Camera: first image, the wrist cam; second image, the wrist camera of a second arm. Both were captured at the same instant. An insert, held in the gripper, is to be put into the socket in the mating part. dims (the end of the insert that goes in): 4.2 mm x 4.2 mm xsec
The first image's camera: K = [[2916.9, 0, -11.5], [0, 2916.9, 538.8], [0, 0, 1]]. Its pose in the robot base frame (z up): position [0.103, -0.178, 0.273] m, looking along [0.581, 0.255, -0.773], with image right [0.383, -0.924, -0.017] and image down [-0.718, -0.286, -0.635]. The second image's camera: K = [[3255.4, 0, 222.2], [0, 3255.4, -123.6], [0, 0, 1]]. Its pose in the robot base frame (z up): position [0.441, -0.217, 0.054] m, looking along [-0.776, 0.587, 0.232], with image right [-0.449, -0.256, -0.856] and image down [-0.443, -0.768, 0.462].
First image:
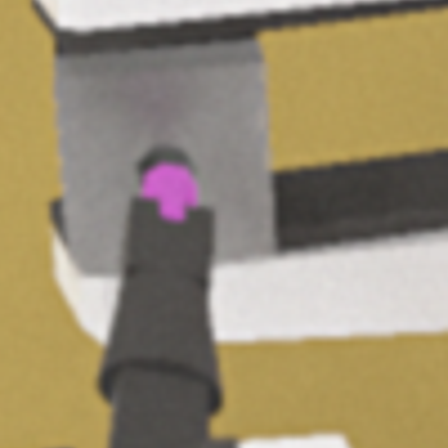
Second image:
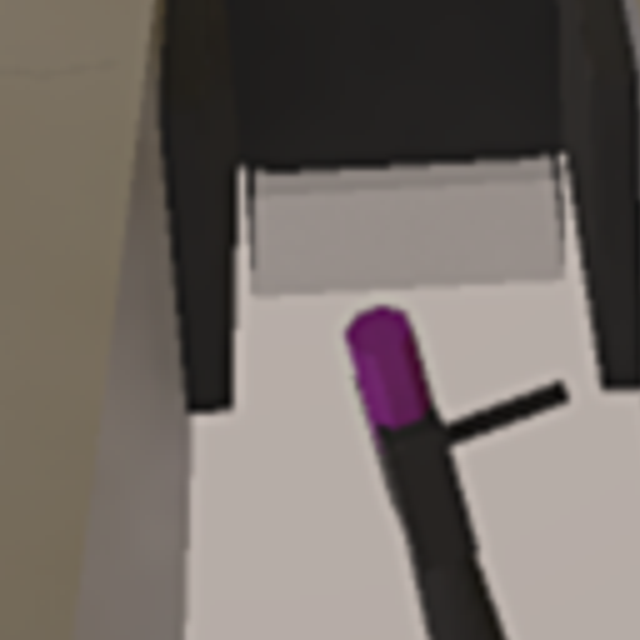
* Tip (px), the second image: (378, 329)
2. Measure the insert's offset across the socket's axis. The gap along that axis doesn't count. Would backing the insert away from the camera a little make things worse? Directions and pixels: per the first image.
No
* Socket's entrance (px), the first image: (165, 172)
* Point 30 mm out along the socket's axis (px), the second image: (425, 548)
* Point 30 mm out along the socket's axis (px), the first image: (179, 289)
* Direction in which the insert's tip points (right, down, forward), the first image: [0.07, -0.55, 0.84]
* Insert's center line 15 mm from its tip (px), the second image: (424, 490)
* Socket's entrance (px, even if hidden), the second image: (403, 189)
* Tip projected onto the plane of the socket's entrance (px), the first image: (164, 149)
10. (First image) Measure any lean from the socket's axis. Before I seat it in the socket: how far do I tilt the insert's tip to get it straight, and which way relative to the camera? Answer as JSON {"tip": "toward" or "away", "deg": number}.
{"tip": "away", "deg": 8}
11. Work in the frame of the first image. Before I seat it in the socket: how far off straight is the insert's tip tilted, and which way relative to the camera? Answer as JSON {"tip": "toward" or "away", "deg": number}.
{"tip": "toward", "deg": 8}
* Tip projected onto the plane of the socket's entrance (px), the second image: (368, 192)
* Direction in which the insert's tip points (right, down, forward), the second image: [-0.23, -0.77, -0.59]
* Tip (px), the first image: (169, 187)
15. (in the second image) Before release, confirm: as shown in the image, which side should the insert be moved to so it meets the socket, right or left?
Right
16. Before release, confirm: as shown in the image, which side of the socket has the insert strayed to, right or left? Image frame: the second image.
Left
